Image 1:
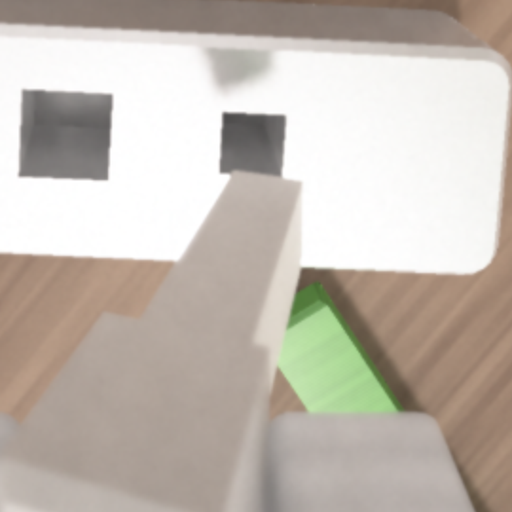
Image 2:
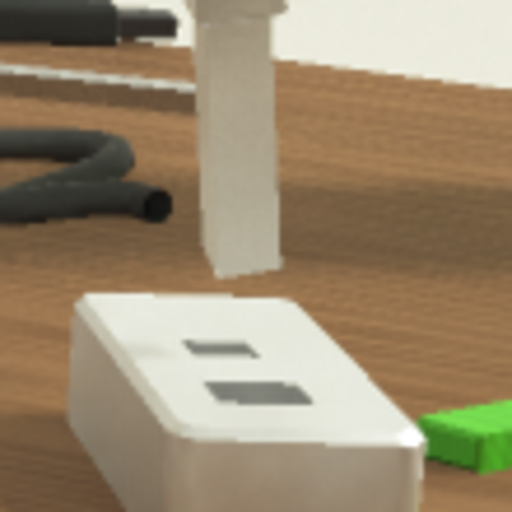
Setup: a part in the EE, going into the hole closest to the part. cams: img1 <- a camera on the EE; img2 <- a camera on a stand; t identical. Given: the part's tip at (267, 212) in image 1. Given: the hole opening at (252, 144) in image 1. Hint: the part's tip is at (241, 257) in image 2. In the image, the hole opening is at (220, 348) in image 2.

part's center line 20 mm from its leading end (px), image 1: (230, 302)
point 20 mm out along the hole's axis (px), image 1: (284, 249)
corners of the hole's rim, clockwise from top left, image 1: (221, 111), (287, 114), (283, 178), (217, 174)
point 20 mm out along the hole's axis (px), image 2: (233, 185)
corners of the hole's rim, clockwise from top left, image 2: (180, 340), (247, 342), (260, 357), (193, 355)
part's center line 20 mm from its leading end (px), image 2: (235, 111)
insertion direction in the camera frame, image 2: [-0.05, 0.96, 0.28]
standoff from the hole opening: 11.3 mm
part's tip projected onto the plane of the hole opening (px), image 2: (234, 349)
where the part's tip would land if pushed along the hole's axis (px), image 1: (251, 158)
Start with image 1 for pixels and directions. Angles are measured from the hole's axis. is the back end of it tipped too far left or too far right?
left
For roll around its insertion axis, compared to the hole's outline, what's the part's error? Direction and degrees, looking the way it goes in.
Counterclockwise 3°
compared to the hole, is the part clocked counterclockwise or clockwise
counterclockwise
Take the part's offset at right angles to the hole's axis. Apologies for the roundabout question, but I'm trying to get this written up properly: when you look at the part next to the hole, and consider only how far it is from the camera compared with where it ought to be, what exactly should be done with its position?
Move it closer to the camera
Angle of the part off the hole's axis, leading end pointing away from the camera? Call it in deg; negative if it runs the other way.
17
